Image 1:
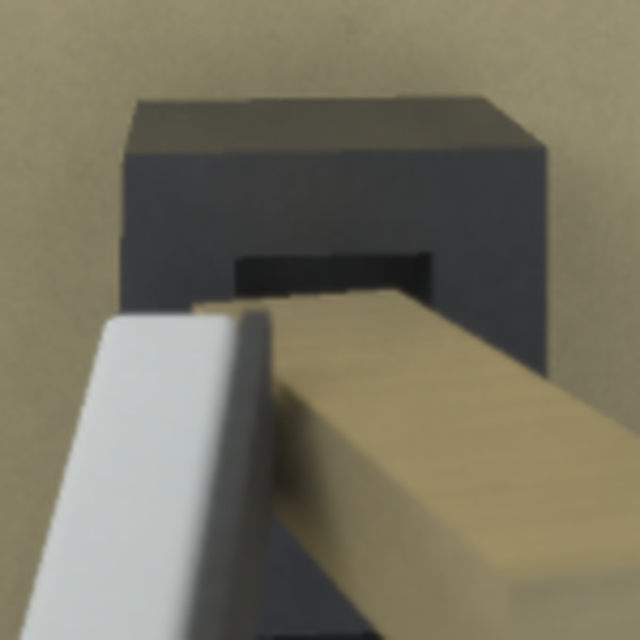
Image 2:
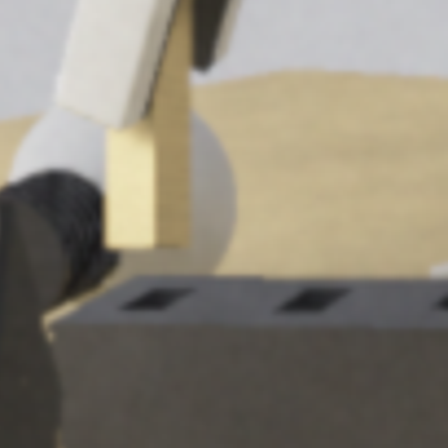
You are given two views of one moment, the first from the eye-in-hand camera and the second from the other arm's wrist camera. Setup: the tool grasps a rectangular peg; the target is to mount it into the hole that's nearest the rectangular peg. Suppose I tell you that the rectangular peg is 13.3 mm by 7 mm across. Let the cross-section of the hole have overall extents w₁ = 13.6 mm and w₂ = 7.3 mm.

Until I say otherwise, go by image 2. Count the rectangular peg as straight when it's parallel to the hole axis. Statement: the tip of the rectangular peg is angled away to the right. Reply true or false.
false

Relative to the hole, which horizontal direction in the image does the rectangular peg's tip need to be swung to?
Right

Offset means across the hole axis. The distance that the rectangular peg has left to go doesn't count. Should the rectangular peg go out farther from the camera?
Yes

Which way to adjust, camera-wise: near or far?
Far.

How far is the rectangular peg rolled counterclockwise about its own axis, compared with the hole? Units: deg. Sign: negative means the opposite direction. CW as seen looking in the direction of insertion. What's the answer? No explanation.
0

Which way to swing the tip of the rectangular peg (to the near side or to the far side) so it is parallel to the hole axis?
Far side

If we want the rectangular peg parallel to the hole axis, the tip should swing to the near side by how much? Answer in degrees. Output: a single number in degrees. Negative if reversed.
-12
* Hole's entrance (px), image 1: x=334, y=311
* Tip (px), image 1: x=295, y=355
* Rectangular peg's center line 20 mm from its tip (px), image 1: x=394, y=434
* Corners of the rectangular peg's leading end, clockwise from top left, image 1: x=194, y=304, x=395, y=289, x=394, y=404, x=192, y=423
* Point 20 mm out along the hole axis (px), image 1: x=356, y=381
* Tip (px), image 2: x=150, y=246
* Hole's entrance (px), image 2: x=158, y=298
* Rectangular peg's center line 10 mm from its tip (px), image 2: x=150, y=175
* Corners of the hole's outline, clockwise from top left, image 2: x=115, y=309, x=154, y=287, x=199, y=288, x=162, y=310
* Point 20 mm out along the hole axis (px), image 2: x=144, y=160
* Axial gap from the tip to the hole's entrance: 8.2 mm
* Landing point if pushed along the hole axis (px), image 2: x=155, y=303
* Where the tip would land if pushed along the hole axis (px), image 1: x=290, y=327

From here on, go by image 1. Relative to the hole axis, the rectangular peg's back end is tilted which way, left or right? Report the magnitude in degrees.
Right, 13°
